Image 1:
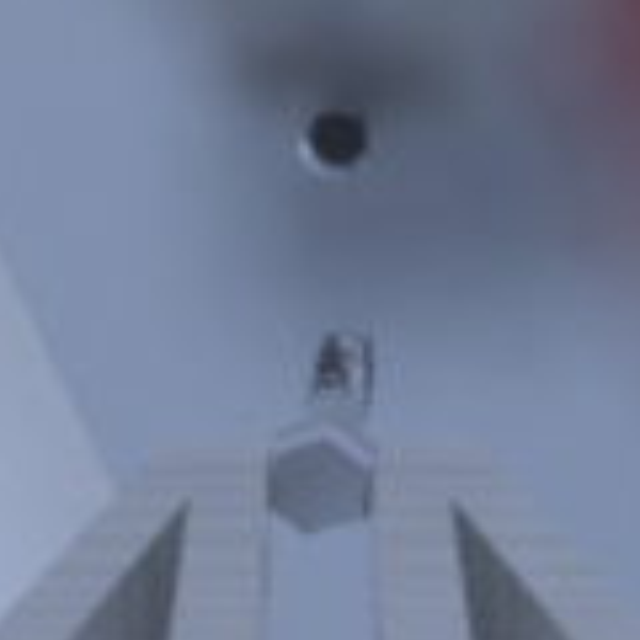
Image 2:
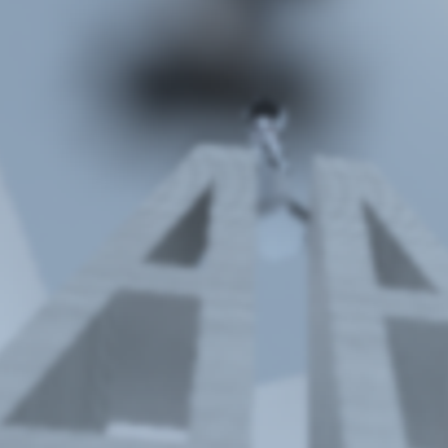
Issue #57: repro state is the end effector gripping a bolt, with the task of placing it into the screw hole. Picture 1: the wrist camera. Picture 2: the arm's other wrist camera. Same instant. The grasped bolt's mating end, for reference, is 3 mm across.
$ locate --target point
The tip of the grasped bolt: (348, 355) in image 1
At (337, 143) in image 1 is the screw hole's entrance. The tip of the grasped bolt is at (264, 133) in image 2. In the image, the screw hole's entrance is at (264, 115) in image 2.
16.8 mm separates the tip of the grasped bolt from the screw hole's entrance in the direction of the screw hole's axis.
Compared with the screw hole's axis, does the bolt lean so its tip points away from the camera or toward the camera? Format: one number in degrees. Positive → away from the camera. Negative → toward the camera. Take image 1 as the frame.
5

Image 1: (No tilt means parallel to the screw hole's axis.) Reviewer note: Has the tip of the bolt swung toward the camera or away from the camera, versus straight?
The tip has swung 5° away from the camera.

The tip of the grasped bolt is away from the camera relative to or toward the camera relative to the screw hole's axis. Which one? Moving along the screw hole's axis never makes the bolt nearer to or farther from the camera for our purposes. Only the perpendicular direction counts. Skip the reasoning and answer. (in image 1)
Away

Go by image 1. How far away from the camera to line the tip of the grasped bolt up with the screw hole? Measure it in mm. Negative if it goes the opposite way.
-5

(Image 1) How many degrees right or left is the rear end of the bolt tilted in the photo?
4° left.

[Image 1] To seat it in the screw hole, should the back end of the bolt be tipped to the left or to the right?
right
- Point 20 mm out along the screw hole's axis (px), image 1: (331, 287)
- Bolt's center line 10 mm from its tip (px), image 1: (332, 427)
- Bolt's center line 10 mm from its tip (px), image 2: (272, 190)
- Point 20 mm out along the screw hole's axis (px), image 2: (267, 200)
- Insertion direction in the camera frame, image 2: [-0.02, -0.40, 0.92]
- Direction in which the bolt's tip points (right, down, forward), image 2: [-0.08, -0.48, 0.87]
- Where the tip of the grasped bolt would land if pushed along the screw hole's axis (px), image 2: (262, 68)
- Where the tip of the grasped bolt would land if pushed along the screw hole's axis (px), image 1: (351, 229)

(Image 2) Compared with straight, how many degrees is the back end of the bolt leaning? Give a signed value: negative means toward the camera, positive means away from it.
+6°

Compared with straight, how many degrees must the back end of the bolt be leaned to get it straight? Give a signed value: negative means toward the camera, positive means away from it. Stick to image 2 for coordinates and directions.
-6°
